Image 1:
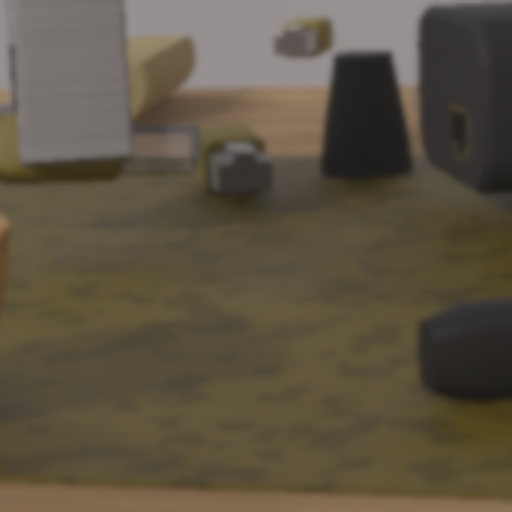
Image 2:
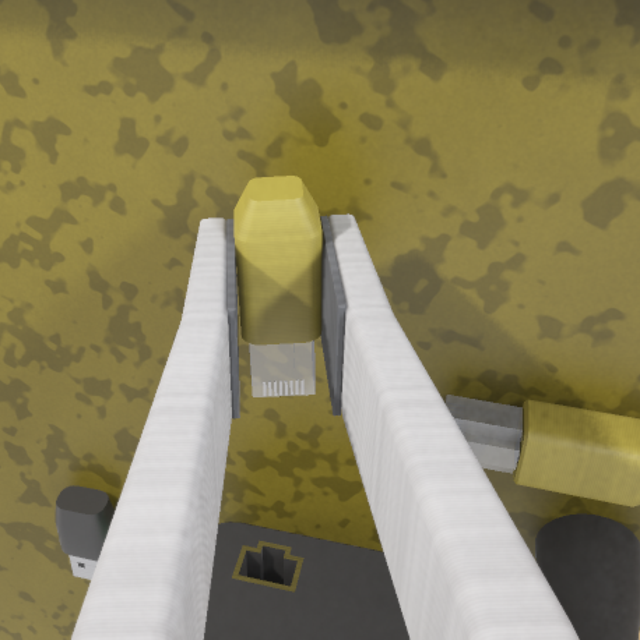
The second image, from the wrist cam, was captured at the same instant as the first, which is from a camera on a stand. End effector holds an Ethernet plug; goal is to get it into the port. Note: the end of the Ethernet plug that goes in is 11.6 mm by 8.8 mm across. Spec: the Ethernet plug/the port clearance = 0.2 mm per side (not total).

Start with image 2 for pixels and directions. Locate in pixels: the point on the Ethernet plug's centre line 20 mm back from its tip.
(279, 300)
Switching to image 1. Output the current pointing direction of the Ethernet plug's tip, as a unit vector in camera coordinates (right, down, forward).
[0.96, 0.01, 0.29]
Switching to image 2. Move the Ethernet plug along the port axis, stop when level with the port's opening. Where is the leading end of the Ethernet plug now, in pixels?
(282, 571)
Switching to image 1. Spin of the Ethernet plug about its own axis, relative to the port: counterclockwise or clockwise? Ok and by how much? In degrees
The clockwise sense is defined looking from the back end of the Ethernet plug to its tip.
17 degrees counterclockwise
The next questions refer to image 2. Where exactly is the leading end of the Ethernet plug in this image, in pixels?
(282, 385)
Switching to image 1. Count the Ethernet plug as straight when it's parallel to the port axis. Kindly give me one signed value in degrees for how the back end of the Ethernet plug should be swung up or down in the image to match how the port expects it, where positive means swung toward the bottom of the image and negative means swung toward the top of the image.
+3°
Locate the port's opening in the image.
(459, 129)
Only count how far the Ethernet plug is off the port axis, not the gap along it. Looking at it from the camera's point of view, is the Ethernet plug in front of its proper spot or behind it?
behind
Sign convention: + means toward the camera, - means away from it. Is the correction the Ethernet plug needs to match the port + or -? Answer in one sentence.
The correction is +.
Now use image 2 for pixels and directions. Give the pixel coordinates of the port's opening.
(268, 568)
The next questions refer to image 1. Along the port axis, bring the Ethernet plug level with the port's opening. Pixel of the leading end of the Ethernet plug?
(455, 127)
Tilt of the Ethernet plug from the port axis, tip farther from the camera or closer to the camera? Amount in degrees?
1 degree farther
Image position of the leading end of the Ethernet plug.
(194, 145)
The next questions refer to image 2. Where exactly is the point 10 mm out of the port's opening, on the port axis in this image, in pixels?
(267, 537)
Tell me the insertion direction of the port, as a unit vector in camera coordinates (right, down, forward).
[0.03, 0.85, 0.53]
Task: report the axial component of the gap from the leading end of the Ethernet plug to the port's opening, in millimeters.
53.9
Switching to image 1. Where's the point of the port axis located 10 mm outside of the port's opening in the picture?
(412, 132)
